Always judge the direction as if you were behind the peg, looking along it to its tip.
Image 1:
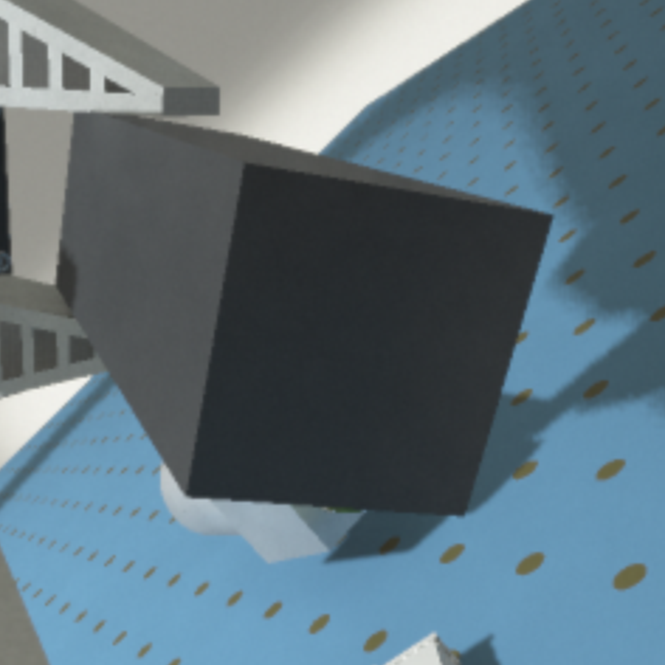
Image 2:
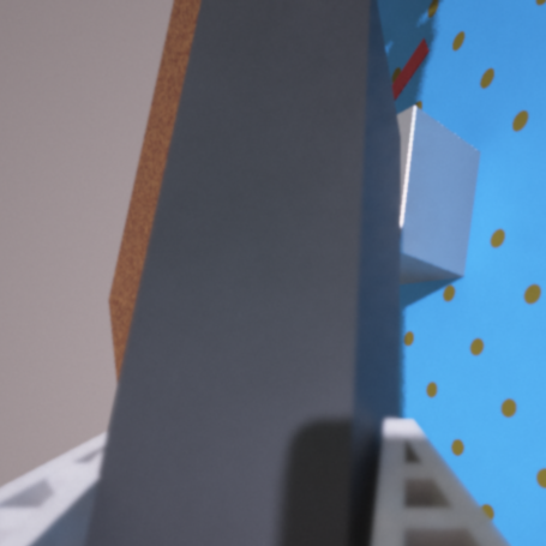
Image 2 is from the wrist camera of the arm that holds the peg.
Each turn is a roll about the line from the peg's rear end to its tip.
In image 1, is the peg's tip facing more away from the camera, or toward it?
Toward

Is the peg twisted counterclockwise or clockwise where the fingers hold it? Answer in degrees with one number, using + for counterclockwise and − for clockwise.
8
